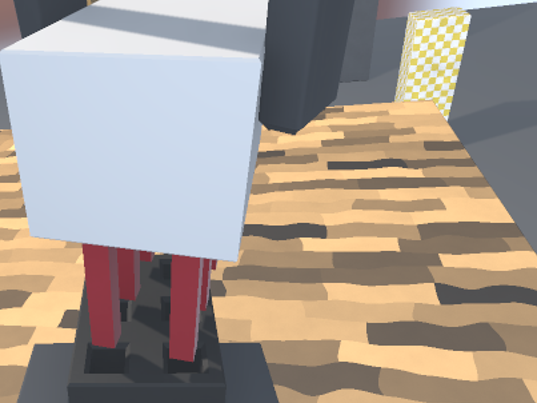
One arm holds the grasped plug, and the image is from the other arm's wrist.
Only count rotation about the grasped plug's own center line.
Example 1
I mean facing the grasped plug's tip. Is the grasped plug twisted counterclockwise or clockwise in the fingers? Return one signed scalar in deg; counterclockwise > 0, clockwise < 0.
-24.3
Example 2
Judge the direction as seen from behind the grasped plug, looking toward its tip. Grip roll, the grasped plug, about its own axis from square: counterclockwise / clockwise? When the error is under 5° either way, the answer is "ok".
Counterclockwise
